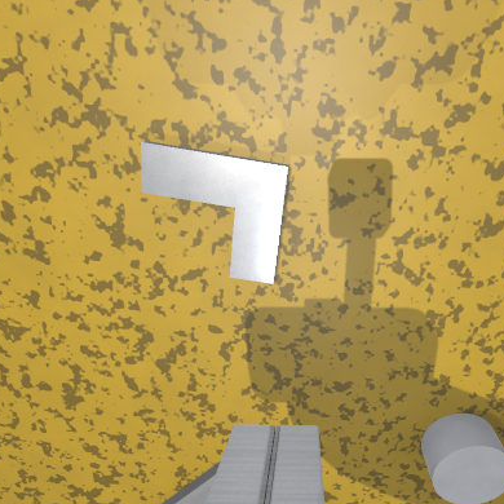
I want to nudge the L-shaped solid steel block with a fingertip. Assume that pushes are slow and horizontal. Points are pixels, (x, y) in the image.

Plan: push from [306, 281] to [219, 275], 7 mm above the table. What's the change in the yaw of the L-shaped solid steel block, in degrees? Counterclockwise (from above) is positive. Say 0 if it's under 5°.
-40

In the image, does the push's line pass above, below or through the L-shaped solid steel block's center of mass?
Below it

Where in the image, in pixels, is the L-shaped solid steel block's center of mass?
[231, 202]
